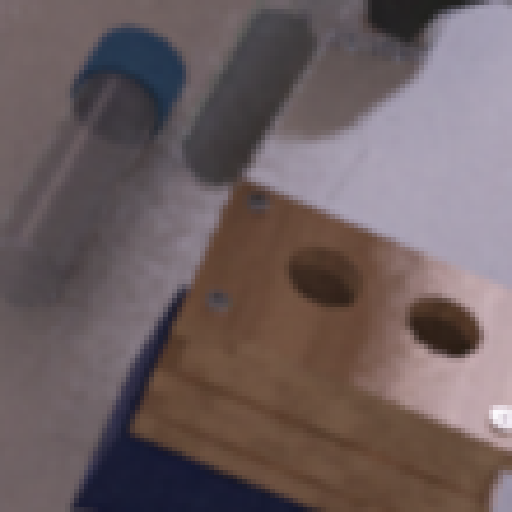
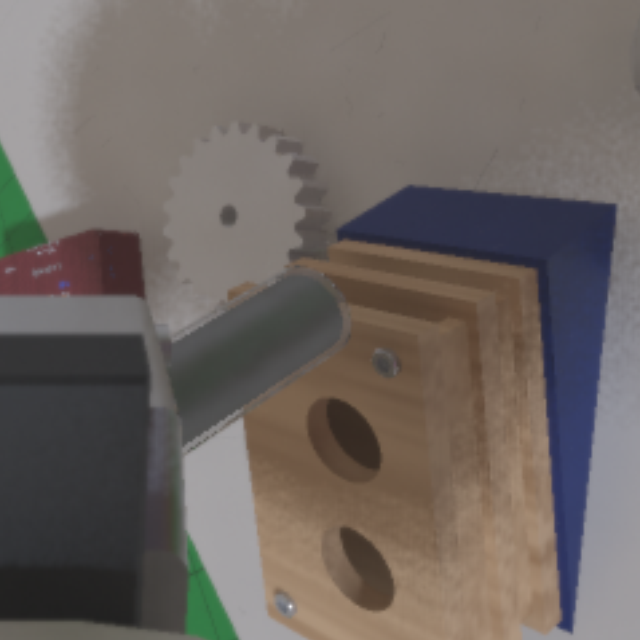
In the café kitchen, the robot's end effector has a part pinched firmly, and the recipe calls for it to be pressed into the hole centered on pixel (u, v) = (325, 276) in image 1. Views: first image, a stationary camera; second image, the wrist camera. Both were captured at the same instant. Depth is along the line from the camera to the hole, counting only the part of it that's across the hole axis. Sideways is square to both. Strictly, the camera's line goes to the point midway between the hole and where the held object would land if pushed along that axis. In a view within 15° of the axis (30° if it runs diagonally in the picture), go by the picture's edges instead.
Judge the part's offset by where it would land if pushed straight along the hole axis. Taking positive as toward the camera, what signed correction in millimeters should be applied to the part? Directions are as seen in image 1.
+5.0 mm

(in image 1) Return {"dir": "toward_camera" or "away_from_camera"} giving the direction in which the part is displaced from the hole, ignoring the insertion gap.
{"dir": "away_from_camera"}

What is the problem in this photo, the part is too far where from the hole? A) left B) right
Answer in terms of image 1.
A

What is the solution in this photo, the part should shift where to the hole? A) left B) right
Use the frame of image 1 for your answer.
B

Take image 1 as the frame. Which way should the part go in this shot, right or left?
It should go right.

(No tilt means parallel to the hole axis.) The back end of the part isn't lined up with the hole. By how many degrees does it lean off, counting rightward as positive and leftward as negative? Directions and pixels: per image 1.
+6°

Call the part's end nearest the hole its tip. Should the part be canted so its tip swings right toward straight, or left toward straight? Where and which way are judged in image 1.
Right
